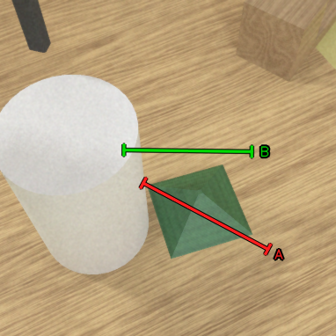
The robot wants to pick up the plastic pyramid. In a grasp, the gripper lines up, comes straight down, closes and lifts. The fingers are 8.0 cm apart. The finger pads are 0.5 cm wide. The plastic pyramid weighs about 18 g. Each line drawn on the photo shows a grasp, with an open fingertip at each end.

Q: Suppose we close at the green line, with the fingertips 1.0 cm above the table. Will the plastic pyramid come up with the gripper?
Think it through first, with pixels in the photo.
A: Open fingertips: (123, 150) and (251, 151)
Way in: clear.
Between the pads: nothing. They close 1.4 cm to the side of it.
Answer: No
